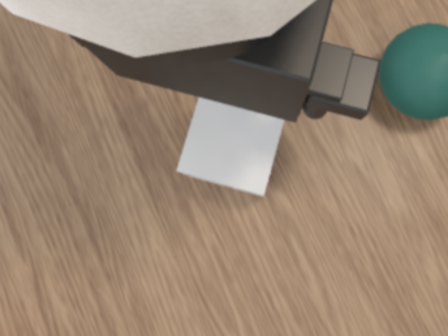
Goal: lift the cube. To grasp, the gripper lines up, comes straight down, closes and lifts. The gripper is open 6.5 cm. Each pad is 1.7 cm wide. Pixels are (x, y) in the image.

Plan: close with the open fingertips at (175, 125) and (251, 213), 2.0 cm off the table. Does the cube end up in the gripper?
No
